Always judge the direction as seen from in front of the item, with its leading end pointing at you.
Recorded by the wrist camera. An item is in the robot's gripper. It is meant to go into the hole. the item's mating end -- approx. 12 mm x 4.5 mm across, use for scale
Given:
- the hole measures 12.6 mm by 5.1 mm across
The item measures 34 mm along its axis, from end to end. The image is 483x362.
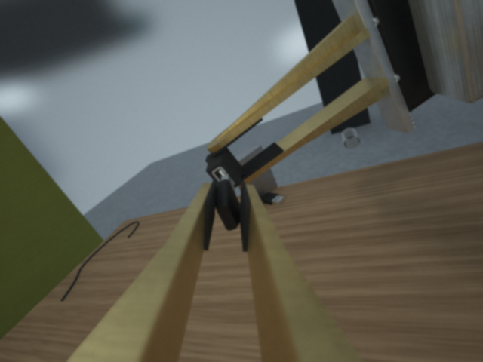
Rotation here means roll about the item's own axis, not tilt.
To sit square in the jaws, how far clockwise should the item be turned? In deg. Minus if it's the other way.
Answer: -24.9
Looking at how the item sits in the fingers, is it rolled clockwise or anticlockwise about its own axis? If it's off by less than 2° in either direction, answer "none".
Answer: Clockwise
